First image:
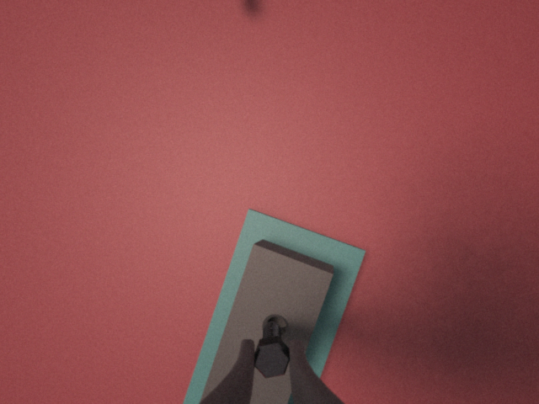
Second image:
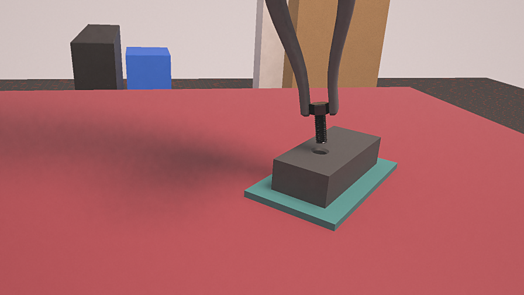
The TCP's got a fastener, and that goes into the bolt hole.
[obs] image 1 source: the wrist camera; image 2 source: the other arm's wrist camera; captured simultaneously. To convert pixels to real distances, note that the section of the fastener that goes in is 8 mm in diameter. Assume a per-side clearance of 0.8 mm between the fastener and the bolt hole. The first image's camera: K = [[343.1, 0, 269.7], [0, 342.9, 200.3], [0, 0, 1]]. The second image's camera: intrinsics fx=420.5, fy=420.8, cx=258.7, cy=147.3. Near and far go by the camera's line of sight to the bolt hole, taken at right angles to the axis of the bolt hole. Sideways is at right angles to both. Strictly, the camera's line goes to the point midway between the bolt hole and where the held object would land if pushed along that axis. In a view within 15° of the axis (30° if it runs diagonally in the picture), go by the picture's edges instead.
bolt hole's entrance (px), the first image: x=275, y=327
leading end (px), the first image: x=271, y=329
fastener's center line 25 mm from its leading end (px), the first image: x=271, y=359
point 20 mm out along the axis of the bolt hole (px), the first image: x=267, y=345
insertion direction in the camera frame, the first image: [0.18, 0.00, 0.98]
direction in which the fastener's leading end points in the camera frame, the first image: [0.01, -0.07, 1.00]
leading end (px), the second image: x=321, y=142
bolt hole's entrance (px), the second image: x=319, y=150
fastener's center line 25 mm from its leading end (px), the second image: x=319, y=105
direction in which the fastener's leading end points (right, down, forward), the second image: [0.10, 0.96, 0.25]
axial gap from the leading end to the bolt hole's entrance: 6.9 mm
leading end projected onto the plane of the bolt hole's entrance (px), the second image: x=320, y=151
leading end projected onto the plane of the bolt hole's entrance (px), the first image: x=274, y=324
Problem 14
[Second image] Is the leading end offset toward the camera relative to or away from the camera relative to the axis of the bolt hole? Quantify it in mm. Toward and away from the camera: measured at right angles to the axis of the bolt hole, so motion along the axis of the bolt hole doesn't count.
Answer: toward, 1.7 mm
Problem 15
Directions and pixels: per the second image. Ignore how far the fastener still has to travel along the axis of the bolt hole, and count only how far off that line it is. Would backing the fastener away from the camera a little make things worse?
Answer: No
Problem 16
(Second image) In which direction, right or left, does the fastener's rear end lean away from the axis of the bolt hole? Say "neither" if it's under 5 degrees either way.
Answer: left
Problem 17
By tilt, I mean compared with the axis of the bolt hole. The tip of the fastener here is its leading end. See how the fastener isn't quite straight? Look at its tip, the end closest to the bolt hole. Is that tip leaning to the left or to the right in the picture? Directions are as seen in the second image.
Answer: Right
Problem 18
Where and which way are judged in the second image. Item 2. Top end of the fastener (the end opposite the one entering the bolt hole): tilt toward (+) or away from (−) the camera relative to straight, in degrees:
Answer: -5°
